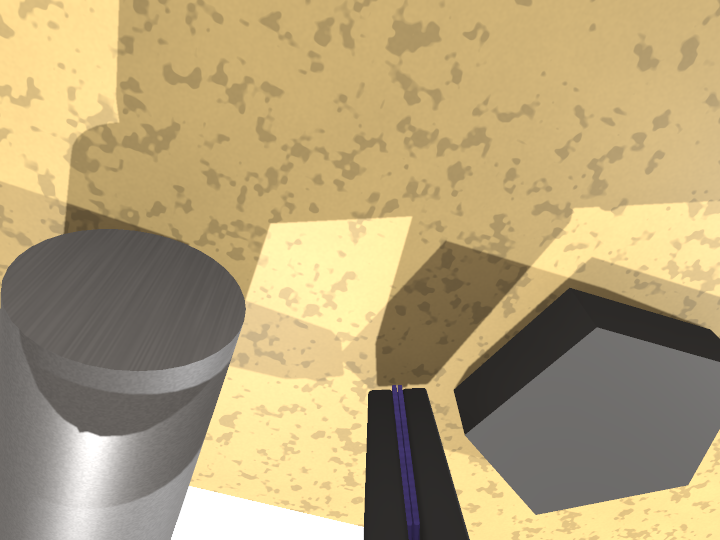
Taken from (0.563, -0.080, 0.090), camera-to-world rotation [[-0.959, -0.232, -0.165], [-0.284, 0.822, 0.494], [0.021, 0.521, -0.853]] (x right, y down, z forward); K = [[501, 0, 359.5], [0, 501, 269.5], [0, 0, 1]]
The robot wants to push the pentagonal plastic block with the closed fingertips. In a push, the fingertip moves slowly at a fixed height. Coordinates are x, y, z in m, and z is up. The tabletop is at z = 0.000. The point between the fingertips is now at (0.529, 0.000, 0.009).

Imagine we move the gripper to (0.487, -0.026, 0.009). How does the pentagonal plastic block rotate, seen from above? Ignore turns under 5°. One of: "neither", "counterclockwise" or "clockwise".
clockwise
